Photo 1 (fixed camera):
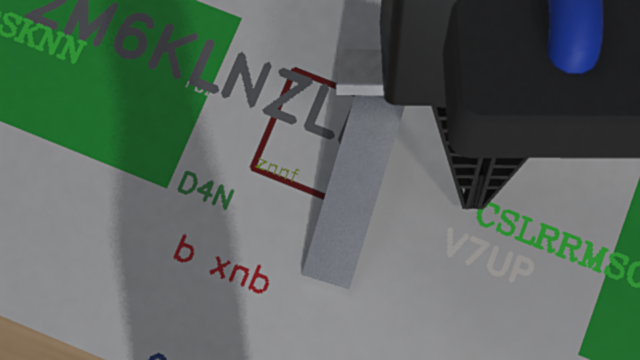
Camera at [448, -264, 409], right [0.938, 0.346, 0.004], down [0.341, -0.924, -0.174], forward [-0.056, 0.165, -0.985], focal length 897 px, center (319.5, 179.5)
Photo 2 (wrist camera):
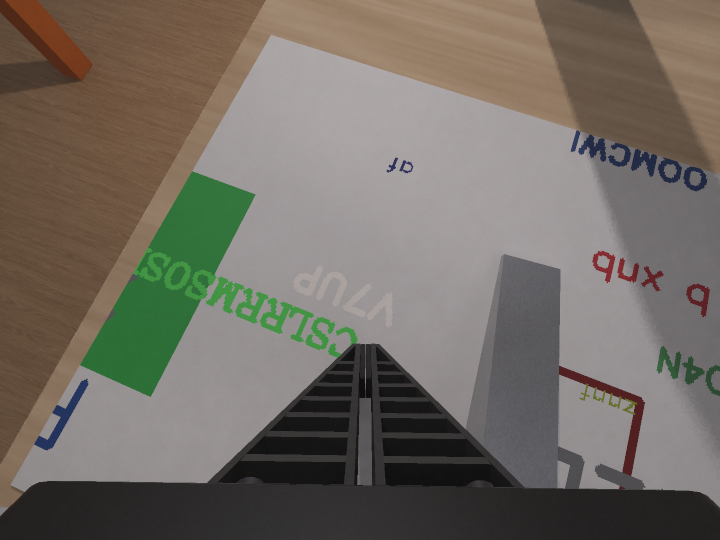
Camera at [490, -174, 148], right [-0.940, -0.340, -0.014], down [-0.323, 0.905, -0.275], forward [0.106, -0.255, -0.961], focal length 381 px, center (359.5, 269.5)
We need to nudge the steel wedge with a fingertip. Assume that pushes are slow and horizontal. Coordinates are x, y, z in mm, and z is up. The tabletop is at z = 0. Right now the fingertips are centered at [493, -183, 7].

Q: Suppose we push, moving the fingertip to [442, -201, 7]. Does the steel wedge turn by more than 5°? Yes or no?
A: Yes

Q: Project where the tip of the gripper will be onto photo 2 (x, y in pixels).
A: [515, 351]

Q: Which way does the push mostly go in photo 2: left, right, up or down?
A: right

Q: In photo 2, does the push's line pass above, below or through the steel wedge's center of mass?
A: Above it

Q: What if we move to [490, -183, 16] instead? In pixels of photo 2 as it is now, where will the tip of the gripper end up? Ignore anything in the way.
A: [374, 354]

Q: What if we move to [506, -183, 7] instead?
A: [333, 338]

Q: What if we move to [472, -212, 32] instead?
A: [461, 279]
